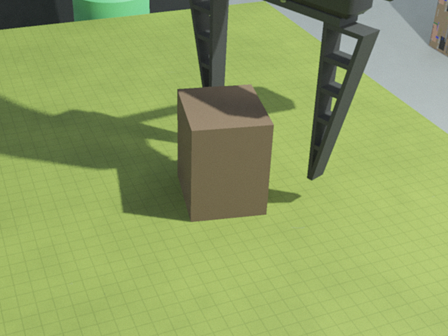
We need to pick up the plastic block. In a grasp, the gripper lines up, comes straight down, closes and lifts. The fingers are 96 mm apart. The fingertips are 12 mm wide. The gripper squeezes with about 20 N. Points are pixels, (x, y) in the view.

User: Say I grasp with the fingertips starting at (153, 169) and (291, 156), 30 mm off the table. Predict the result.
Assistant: It's held firmly, and lifts cleanly.
